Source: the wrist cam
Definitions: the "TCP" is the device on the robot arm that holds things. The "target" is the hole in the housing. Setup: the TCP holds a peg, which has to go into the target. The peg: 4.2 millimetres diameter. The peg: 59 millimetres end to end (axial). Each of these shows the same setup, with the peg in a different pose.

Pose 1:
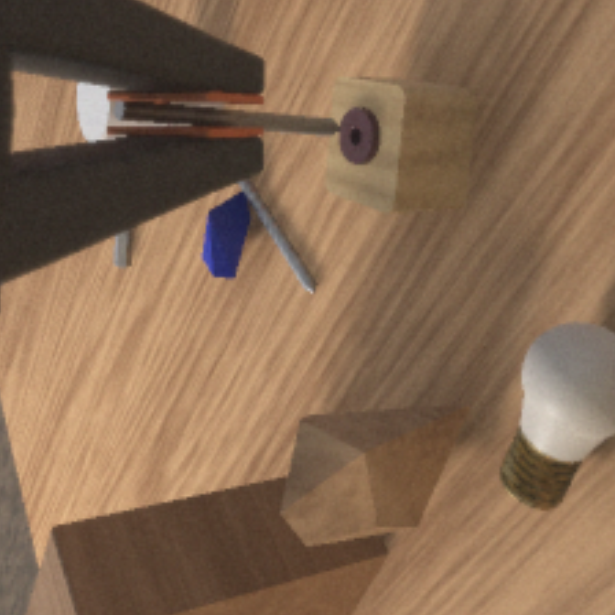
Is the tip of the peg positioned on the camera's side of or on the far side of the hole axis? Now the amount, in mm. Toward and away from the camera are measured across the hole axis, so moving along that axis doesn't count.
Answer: Camera's side, 2.8 mm
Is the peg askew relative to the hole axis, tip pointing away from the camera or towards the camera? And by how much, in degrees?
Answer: Away, 6°
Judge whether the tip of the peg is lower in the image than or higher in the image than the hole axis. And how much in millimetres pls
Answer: Higher, 1.9 mm
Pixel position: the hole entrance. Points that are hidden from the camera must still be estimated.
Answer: (355, 135)

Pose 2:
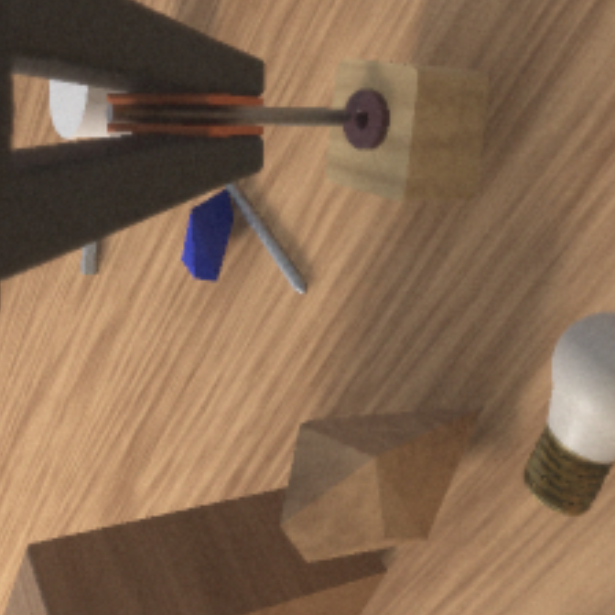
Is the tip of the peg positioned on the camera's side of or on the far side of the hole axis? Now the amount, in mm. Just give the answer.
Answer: Far side, 3.7 mm
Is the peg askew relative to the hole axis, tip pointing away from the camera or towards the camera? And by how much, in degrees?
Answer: Towards, 6°
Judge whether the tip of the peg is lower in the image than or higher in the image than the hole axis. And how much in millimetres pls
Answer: Higher, 0.4 mm
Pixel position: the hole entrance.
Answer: (361, 119)

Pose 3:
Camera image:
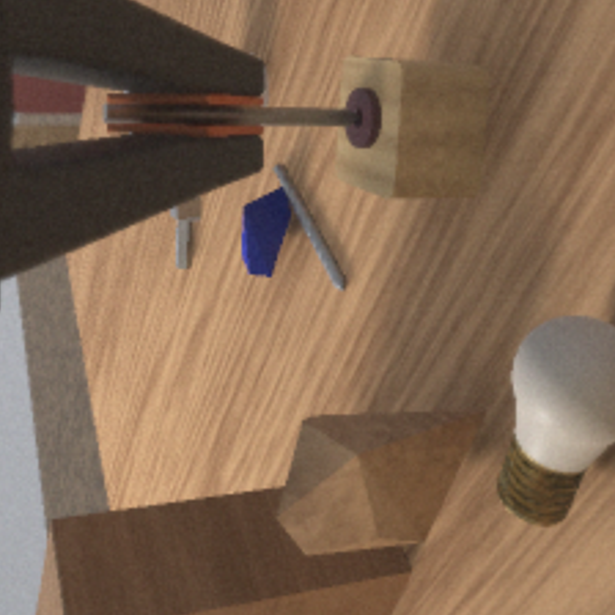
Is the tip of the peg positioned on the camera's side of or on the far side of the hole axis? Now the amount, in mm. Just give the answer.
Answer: Camera's side, 0.1 mm
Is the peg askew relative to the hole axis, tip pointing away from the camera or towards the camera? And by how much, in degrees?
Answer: 0°
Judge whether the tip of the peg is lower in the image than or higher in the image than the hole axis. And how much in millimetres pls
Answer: 0.0 mm
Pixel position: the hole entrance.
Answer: (357, 117)

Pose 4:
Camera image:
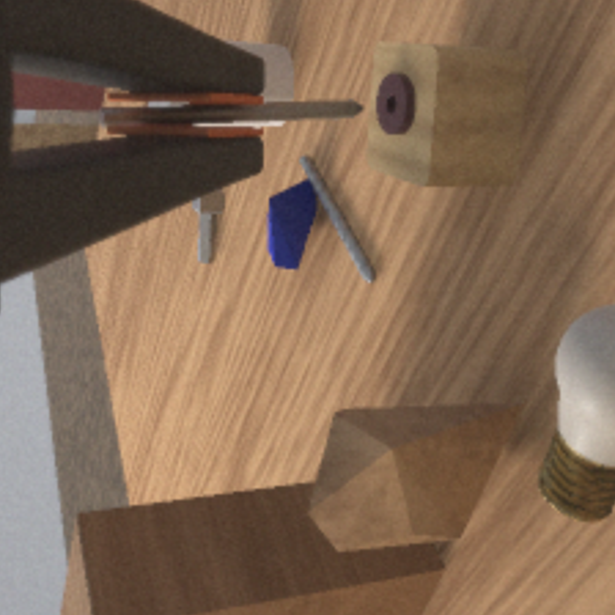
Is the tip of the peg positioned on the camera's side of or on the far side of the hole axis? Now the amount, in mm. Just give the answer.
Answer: Far side, 3.6 mm
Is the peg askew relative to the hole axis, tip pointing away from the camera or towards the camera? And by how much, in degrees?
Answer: Towards, 5°
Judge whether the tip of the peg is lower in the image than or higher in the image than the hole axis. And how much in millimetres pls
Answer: Lower, 1.1 mm
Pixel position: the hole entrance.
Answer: (390, 104)

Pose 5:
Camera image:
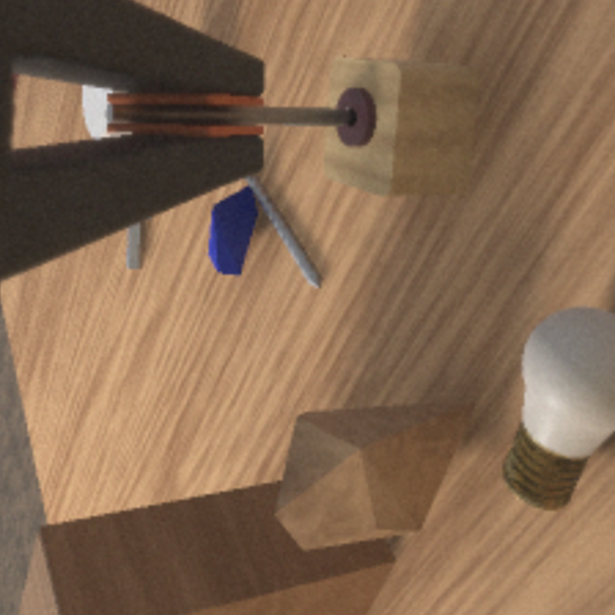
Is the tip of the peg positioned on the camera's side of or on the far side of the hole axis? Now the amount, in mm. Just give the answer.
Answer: 0.0 mm
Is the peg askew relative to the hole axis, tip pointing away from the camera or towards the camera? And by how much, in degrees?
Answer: 0°
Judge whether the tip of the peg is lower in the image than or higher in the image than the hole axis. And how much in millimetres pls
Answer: 0.0 mm
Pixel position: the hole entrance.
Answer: (351, 117)

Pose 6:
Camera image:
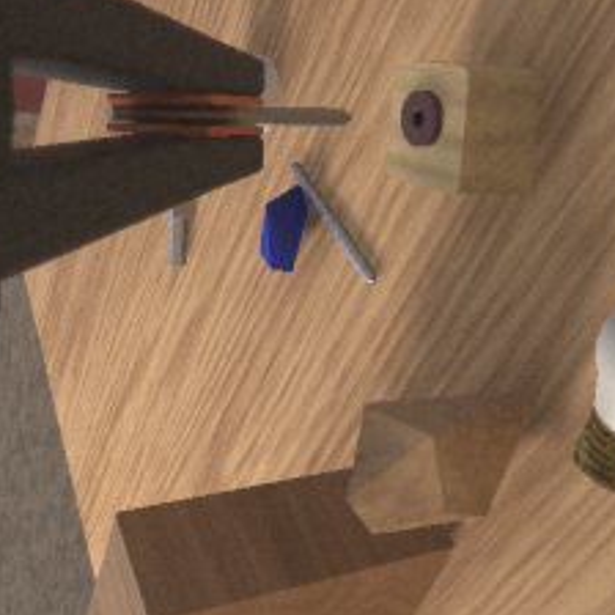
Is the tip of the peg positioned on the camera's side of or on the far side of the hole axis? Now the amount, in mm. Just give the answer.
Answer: 0.0 mm
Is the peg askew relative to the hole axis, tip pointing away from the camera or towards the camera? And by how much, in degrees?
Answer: 0°
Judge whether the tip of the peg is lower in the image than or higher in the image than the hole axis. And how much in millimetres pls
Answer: 0.0 mm
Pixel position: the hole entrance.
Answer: (417, 118)

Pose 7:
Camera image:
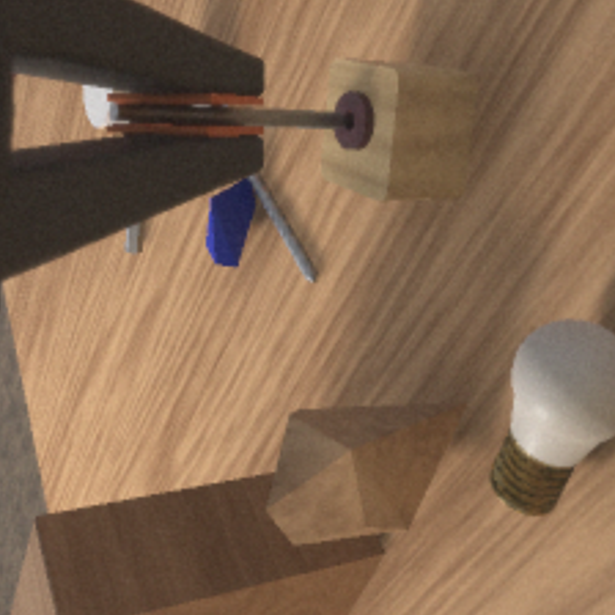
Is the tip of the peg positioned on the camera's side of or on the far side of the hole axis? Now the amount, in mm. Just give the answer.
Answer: Far side, 1.1 mm
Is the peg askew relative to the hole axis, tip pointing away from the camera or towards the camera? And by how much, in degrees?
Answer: Away, 4°
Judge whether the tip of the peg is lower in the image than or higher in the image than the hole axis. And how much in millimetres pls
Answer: 0.0 mm
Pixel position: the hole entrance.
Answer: (349, 120)

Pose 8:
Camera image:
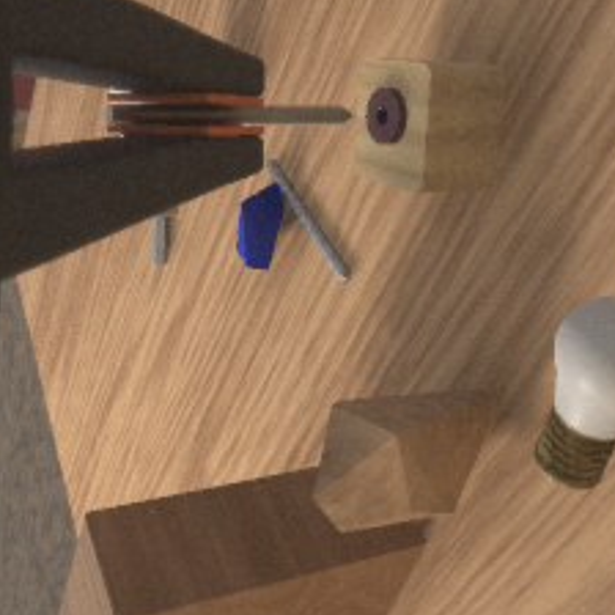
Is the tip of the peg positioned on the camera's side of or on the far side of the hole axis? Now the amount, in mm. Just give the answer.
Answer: Camera's side, 3.6 mm
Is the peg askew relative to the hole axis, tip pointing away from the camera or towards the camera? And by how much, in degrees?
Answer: 0°
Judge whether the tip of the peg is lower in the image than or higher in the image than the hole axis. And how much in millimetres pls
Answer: Higher, 0.2 mm
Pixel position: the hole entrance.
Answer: (381, 116)
